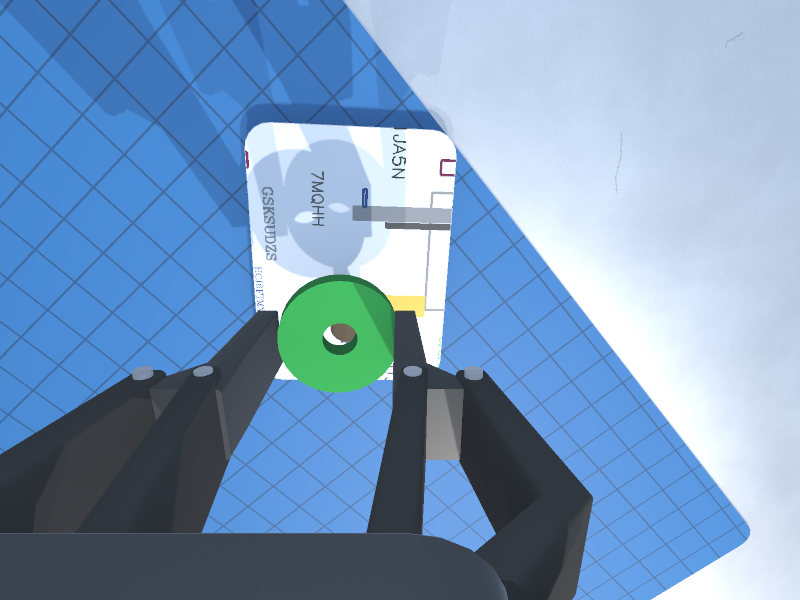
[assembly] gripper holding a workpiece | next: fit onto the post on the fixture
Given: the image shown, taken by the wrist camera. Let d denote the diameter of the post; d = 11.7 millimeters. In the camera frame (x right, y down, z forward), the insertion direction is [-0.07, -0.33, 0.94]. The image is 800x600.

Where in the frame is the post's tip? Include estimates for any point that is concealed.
(345, 327)
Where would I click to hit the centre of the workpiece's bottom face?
(339, 329)
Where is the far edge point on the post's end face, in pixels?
(343, 341)
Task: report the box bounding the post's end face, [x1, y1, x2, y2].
[330, 313, 360, 341]
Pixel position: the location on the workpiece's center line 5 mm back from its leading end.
(339, 335)
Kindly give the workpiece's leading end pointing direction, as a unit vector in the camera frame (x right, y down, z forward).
[-0.15, -0.33, 0.93]
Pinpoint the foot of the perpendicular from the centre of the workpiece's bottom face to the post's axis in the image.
(344, 333)
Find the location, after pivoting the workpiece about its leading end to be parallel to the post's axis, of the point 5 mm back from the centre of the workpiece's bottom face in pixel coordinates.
(338, 335)
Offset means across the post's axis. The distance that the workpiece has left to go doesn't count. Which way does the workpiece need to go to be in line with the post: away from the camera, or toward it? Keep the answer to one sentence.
It needs to go away from the camera.
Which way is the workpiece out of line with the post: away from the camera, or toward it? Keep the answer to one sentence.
It is out of line toward the camera.
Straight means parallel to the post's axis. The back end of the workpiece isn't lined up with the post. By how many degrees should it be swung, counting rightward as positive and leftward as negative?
-5°
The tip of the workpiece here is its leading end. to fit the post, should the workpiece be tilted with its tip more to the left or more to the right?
right
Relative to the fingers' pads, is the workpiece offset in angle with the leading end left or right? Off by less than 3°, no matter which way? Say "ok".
left
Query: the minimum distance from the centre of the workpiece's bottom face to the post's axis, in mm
3 mm
